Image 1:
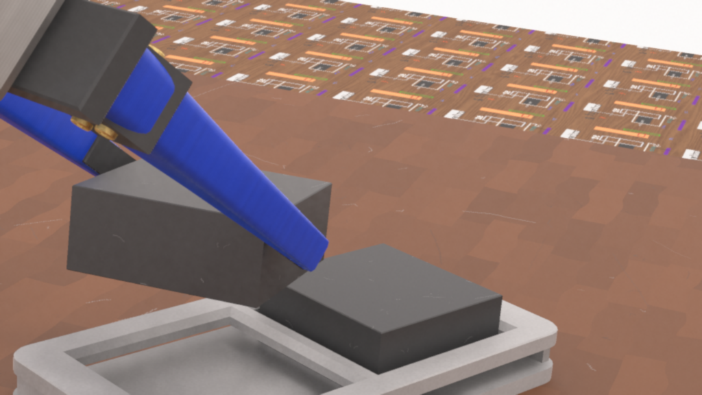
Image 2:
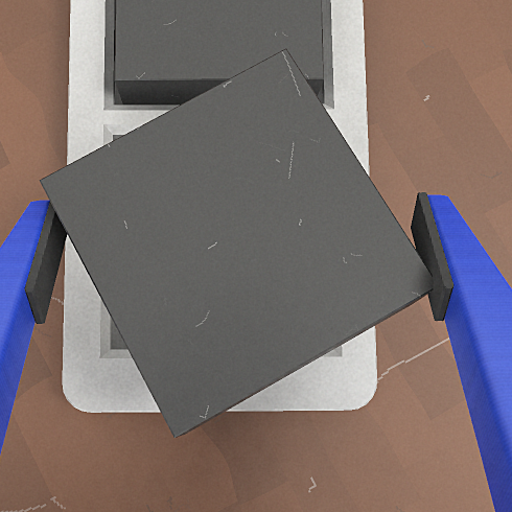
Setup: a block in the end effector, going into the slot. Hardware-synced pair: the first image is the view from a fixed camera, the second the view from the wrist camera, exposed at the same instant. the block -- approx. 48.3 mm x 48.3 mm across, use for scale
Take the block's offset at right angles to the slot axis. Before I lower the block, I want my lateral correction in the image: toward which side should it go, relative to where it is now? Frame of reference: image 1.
The right.
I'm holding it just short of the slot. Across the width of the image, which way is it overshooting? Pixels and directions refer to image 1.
To the left.
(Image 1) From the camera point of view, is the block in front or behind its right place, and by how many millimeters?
In front, 7.6 mm
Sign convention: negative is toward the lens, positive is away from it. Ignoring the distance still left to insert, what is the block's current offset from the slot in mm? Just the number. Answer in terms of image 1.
-7.6
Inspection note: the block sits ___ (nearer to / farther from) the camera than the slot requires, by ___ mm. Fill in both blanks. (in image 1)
Nearer to, 7.6 mm
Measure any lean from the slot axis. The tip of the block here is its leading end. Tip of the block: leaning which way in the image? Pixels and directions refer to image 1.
Left
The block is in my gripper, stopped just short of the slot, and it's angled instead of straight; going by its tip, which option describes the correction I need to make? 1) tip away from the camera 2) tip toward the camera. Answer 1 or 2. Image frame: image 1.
1
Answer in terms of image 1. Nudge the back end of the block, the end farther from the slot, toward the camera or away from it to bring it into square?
Toward the camera
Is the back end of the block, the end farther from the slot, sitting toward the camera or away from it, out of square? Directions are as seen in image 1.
Away from it
